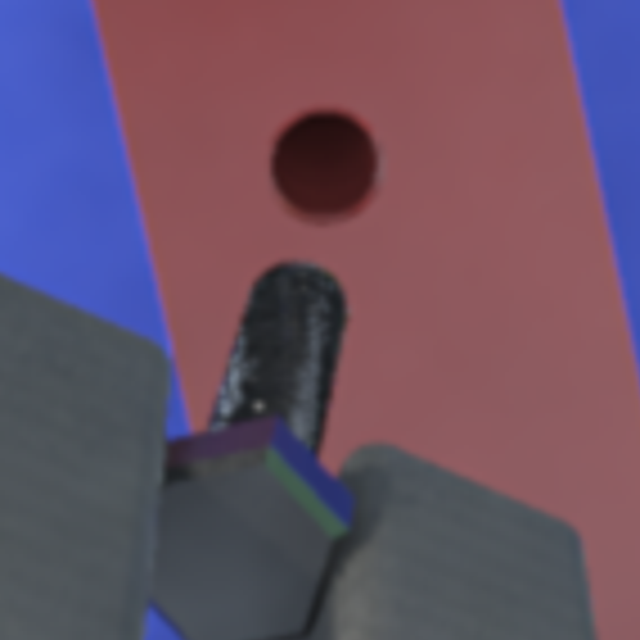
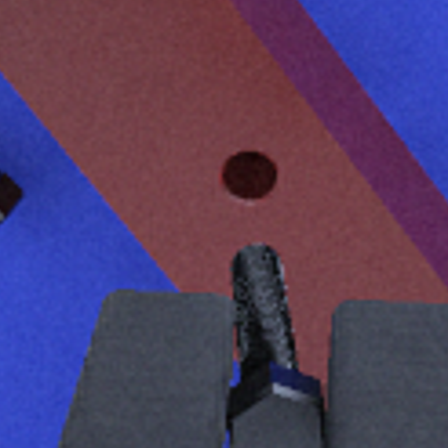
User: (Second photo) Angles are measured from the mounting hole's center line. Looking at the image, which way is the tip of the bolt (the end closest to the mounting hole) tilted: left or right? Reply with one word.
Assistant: left
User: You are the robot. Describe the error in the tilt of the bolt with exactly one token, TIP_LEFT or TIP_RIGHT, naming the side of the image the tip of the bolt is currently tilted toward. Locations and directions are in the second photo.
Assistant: TIP_LEFT
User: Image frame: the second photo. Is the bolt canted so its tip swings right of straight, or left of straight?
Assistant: Left
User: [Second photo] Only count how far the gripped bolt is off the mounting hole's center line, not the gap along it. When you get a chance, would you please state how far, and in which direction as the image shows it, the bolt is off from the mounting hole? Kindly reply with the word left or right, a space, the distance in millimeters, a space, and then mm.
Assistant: right 2 mm
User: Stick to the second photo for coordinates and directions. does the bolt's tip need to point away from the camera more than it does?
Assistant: no
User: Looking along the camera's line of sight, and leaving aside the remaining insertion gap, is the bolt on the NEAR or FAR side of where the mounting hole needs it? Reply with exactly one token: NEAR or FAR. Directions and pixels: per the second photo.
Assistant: NEAR
